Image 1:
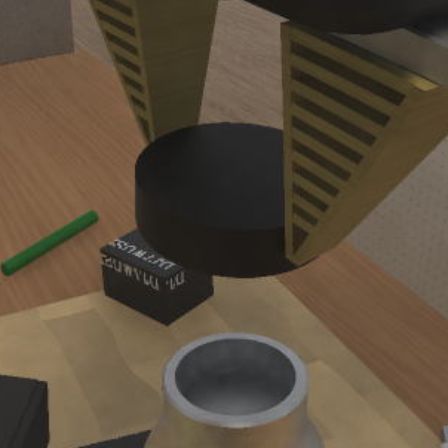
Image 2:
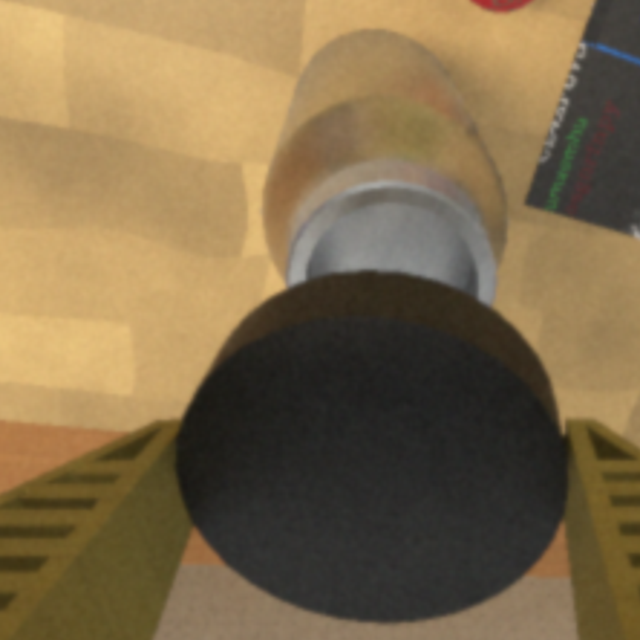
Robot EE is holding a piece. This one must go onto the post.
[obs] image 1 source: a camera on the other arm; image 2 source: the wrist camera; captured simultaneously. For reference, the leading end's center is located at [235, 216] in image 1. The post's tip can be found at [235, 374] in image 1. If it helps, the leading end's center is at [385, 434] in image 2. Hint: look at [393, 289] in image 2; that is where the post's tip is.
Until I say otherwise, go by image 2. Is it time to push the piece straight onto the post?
No. Tilt the piece's tail end 7 degrees right, pivoting on its leading end. Shift the piece 2.5 mm right and 2.2 mm farther from the camera. Then slide it straight on.
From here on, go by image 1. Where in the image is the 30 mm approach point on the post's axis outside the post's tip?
[235, 268]
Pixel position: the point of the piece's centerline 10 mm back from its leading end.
[238, 174]
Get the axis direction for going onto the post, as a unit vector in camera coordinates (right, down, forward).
[0.02, 0.86, 0.50]
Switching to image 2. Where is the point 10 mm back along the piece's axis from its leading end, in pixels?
[376, 487]
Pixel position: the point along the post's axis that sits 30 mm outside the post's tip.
[402, 383]
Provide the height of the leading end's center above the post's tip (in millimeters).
44.5 mm
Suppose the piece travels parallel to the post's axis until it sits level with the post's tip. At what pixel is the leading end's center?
[378, 277]
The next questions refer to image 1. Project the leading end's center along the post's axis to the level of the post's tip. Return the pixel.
[234, 383]
